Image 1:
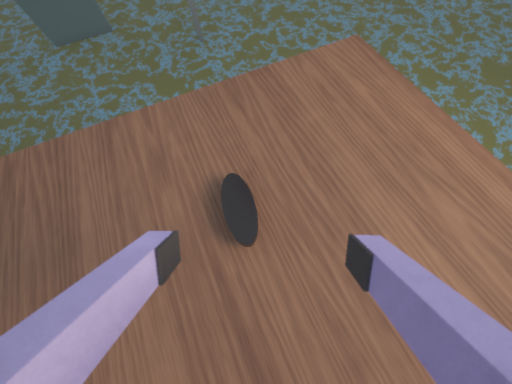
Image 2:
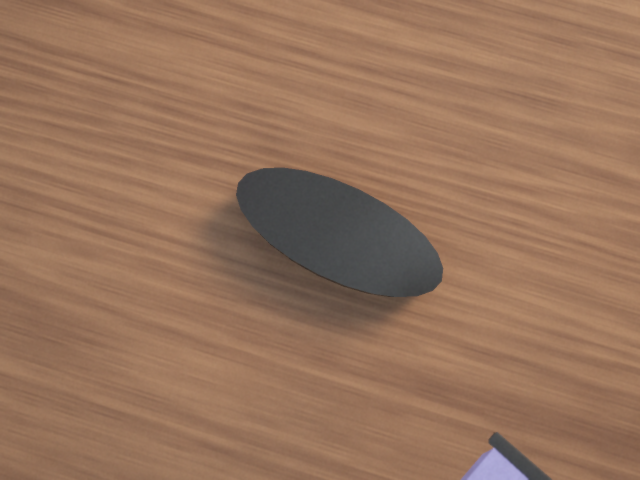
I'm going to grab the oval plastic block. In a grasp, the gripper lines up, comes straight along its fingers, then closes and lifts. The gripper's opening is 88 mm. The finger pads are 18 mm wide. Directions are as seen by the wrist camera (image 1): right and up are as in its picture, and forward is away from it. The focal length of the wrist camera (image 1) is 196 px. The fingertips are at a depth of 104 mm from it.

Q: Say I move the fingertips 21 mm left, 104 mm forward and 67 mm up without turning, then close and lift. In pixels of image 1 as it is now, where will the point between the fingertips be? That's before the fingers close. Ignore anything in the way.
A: (239, 156)

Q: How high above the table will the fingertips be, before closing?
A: 38 mm

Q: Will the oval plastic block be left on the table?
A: Yes.

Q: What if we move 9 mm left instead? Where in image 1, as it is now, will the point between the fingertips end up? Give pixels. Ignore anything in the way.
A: (245, 247)

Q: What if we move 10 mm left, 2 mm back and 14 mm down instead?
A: (243, 275)

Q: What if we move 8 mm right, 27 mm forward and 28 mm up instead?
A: (272, 194)

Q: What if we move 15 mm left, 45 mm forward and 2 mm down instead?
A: (239, 233)

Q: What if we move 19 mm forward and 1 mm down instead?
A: (261, 240)

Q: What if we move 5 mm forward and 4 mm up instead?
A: (261, 237)

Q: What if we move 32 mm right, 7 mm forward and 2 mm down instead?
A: (317, 247)

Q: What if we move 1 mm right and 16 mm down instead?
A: (264, 277)
